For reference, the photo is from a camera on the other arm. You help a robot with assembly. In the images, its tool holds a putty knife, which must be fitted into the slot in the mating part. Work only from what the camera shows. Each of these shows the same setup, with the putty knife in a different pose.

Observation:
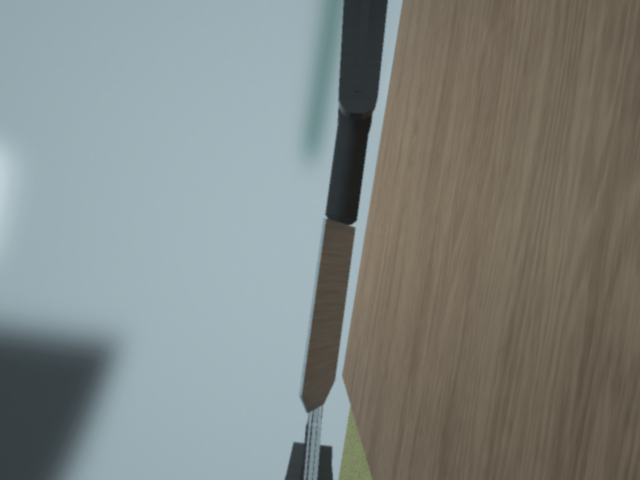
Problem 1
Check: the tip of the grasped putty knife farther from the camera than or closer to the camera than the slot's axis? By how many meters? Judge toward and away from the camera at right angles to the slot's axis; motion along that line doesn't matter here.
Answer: 0.0001 m closer
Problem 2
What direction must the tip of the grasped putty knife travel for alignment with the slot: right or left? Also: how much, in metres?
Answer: 0.0002 m right
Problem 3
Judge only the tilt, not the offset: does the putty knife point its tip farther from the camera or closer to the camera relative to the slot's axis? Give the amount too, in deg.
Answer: 5.1 degrees farther
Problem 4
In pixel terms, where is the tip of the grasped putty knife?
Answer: [315, 408]

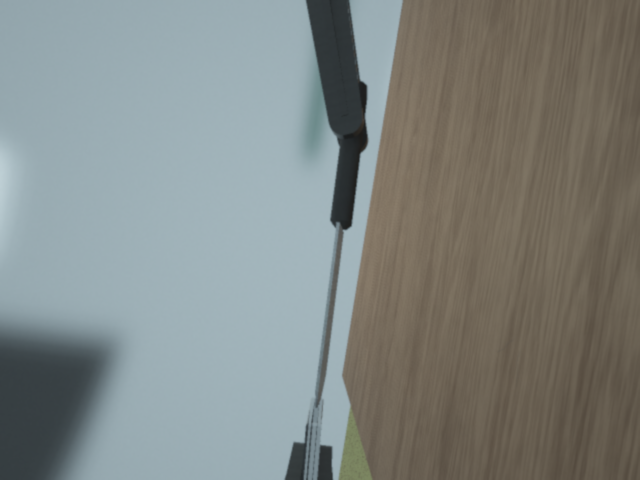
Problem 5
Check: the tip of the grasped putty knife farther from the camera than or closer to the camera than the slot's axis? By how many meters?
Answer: 0.0061 m farther
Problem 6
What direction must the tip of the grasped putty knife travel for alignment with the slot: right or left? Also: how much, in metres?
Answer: 0.0008 m left
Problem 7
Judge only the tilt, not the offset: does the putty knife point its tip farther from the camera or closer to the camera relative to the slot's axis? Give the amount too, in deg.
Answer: 0.0 degrees
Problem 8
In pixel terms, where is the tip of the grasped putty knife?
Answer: [318, 403]

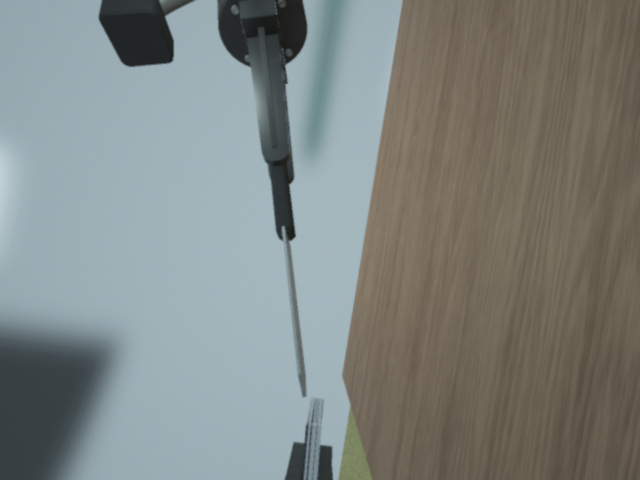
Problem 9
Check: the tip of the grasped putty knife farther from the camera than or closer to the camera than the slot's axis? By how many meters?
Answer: 0.0065 m farther
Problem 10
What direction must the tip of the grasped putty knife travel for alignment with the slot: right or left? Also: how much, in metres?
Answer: 0.0048 m right
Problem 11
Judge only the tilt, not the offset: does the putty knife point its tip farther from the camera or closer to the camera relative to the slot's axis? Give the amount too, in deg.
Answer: 17.3 degrees closer
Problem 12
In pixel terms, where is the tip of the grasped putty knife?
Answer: [304, 397]

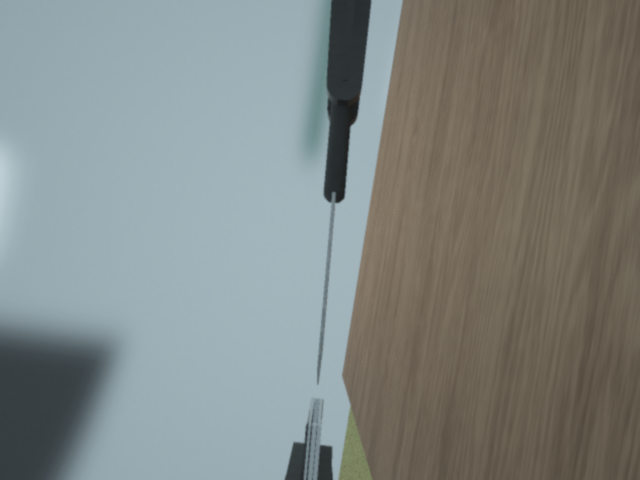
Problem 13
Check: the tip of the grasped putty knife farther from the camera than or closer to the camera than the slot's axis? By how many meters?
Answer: 0.0000 m
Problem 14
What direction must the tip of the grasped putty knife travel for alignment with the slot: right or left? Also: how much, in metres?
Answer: 0.0000 m
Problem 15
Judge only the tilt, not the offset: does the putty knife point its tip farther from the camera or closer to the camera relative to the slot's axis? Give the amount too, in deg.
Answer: 0.0 degrees
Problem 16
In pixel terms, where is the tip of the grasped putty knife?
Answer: [318, 380]

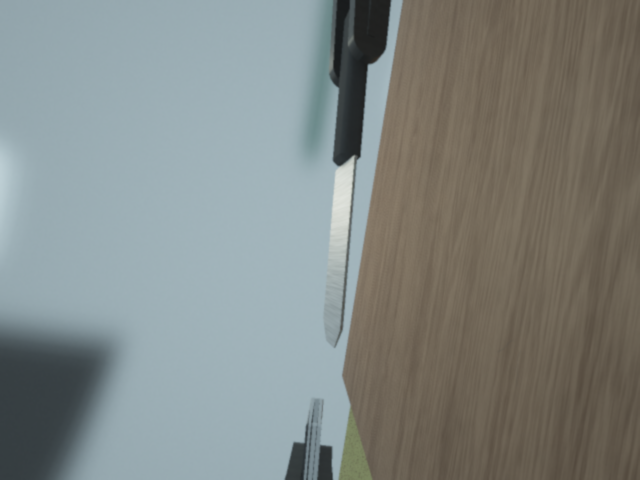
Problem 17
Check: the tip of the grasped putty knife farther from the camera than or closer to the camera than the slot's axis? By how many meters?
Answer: 0.0003 m closer
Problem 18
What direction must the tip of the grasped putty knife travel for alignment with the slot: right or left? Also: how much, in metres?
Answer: 0.0035 m left
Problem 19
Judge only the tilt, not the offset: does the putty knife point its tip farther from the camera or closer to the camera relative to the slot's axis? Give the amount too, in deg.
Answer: 3.9 degrees farther
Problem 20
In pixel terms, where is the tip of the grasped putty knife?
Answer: [330, 344]
